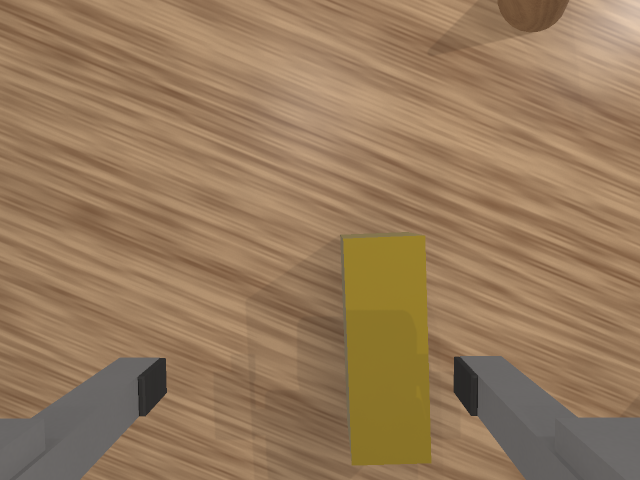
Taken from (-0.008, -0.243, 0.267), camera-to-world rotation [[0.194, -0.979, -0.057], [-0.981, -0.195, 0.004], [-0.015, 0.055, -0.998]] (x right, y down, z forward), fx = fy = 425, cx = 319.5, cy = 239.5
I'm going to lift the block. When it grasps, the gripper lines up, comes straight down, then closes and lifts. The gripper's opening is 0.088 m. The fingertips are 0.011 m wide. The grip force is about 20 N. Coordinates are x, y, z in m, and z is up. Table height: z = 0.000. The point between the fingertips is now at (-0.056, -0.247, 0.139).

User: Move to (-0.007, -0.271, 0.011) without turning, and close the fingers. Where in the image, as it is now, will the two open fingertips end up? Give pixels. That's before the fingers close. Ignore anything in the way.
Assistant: (298, 224) and (445, 222)

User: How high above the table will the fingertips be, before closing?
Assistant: 0.011 m

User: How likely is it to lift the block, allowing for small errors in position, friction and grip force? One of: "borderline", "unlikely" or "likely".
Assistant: borderline

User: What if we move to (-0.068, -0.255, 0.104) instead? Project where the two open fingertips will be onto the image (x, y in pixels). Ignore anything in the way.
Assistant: (215, 372) and (440, 372)

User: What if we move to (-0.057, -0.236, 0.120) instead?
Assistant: (156, 351) and (405, 350)
